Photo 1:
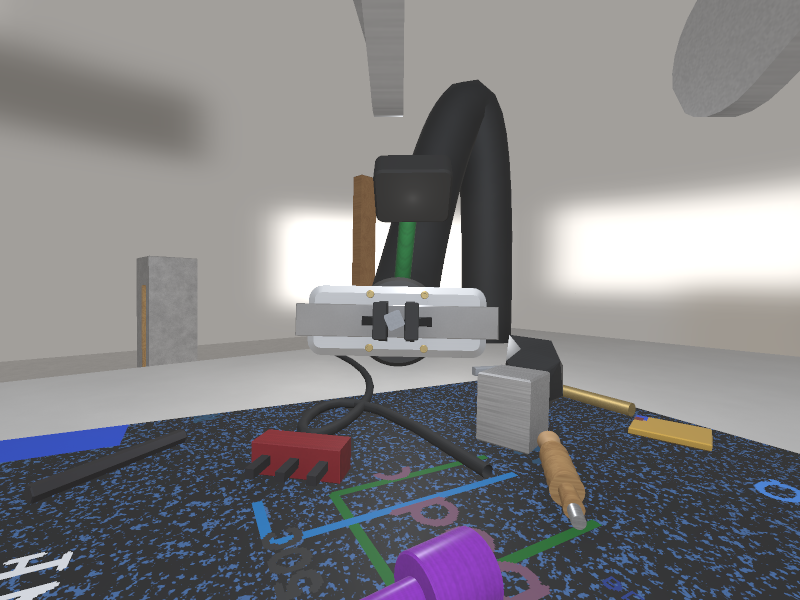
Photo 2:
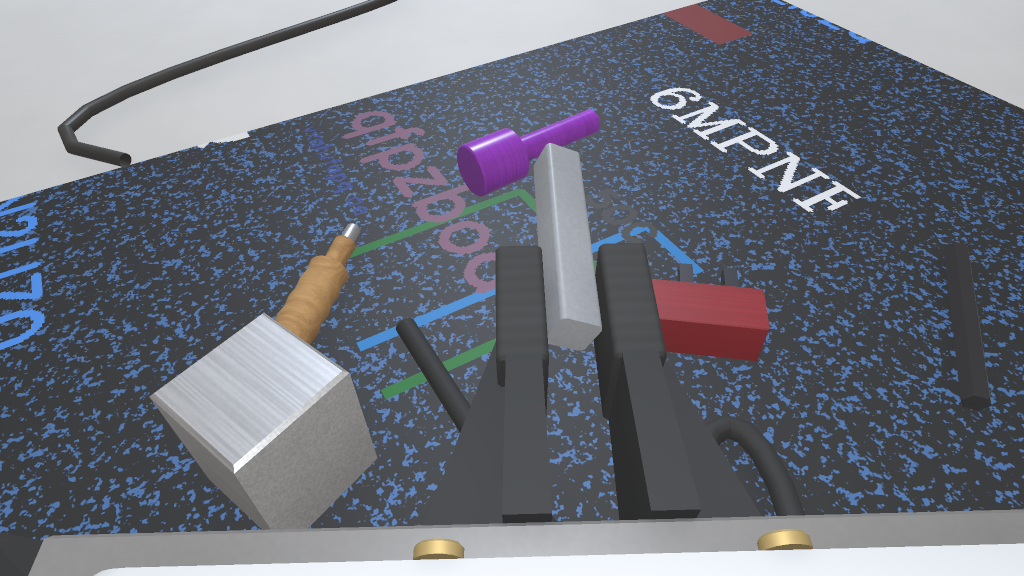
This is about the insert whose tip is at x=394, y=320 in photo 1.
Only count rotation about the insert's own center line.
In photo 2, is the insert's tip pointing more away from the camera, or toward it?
Away
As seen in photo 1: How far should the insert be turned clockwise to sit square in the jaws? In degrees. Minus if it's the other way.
24
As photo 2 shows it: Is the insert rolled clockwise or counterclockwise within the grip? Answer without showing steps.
Clockwise
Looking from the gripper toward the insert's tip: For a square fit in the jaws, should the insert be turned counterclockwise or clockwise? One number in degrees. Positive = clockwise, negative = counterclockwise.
-24
